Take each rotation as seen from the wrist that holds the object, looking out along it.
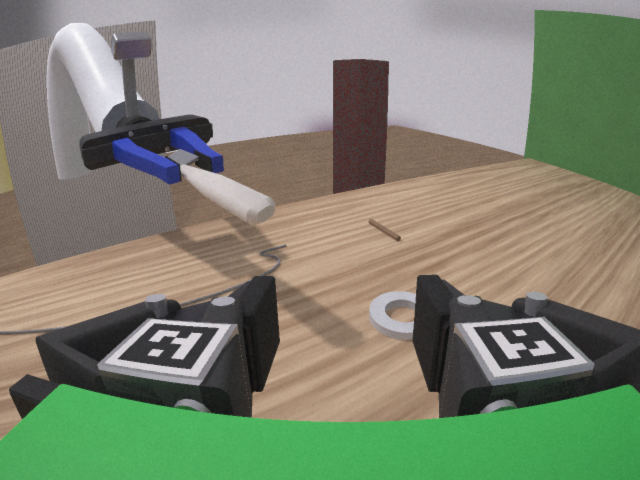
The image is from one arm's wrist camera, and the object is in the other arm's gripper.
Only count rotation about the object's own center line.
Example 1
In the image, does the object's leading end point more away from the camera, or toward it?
Toward
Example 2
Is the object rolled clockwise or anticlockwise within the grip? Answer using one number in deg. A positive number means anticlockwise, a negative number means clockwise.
-18.2
